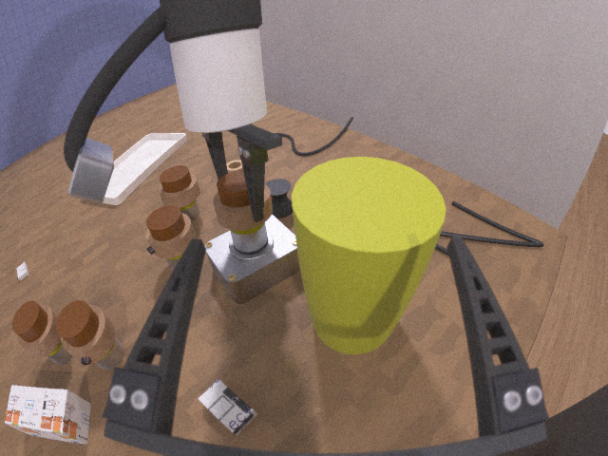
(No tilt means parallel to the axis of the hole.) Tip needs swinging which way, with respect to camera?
Away from the camera.
